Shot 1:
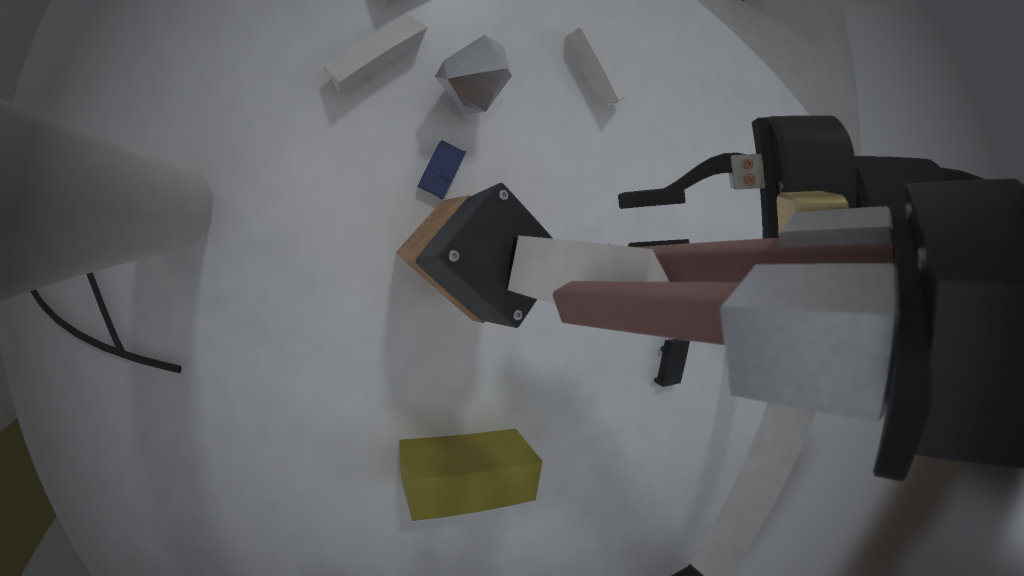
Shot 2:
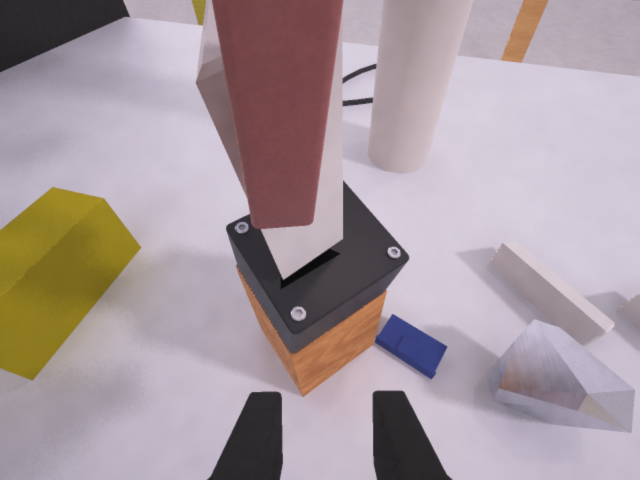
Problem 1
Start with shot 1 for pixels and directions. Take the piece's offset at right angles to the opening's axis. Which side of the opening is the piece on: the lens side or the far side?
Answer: the lens side
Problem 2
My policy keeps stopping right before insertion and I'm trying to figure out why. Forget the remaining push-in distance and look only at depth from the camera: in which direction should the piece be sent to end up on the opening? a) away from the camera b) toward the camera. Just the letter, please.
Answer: a
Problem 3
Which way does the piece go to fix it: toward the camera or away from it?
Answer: Away from the camera, 1.9 mm.
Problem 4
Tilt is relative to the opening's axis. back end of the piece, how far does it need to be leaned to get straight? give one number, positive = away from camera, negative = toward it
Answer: -2°
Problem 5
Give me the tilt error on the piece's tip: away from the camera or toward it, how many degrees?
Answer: Toward the camera, 2°
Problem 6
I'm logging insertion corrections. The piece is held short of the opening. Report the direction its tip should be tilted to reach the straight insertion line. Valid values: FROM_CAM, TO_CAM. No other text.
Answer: FROM_CAM
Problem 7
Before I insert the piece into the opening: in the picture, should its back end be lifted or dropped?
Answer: Lifted
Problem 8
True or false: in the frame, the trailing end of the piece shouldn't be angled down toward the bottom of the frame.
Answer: True
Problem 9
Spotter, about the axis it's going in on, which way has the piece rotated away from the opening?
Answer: Counterclockwise
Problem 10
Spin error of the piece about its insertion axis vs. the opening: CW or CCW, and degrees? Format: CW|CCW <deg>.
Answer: CCW 2
